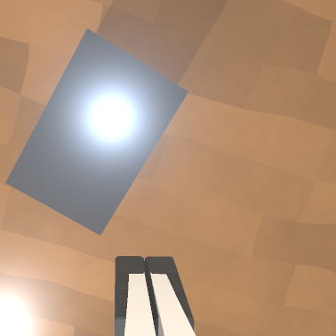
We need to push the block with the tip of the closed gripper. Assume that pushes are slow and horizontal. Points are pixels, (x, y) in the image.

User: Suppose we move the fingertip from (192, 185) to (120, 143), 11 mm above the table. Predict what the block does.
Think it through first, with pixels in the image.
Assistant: In the image, it goes mostly left.
The center of mass is at (97, 134).
The push's line passes through the center of mass.
Pushing left, through the center of mass, slides it with almost no turn.
Answer: It slides along with almost no turn.
